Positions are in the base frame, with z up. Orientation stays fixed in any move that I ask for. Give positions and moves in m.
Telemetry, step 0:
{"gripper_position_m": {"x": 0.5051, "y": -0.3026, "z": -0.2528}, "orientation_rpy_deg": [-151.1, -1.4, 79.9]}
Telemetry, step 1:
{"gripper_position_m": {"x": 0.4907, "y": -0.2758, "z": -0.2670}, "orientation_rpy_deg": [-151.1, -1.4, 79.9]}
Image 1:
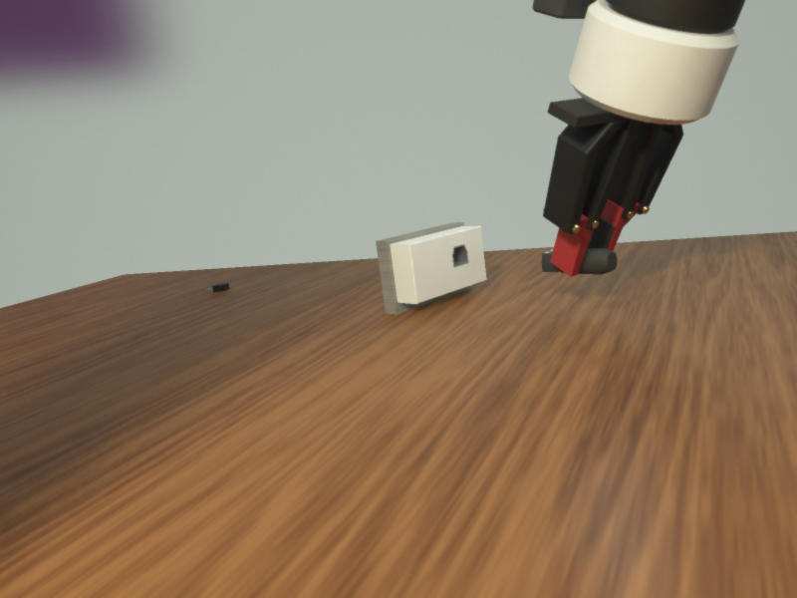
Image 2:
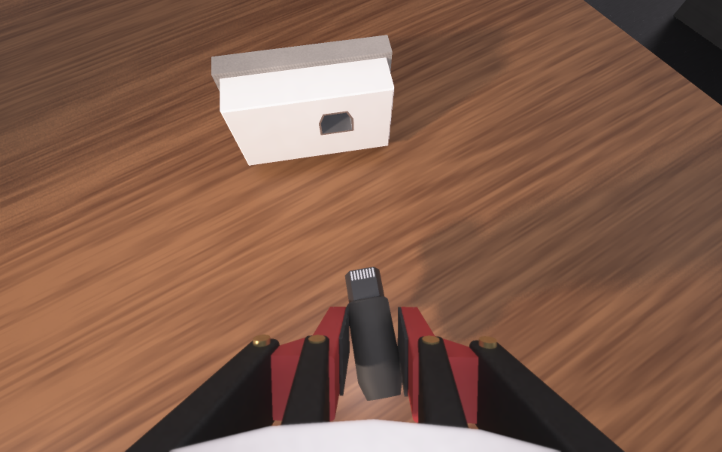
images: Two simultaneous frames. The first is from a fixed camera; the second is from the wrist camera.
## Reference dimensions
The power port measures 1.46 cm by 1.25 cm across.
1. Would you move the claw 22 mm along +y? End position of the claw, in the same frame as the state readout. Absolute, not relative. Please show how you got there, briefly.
Now at {"x": 0.4907, "y": -0.2758, "z": -0.2670}
Move by {"x": 0.0000, "y": 0.0220, "z": 0.0000}
x: 0.4907 + 0.0000 = 0.4907
y: -0.2758 + 0.0220 = -0.2538
z: -0.2670 + 0.0000 = -0.2670
Answer: {"x": 0.4907, "y": -0.2538, "z": -0.2670}
